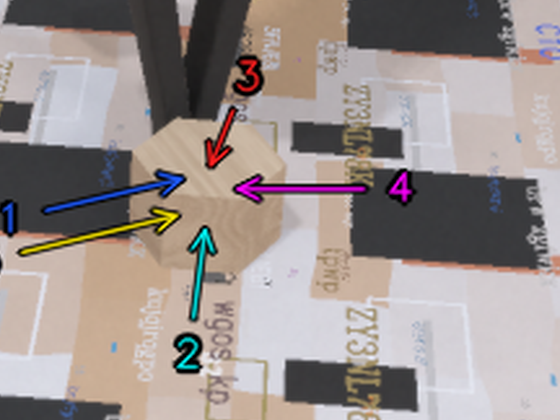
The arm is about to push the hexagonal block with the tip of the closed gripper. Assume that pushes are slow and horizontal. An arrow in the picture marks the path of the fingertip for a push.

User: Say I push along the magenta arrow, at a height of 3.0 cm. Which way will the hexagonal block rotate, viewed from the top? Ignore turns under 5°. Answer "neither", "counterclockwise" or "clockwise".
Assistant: clockwise
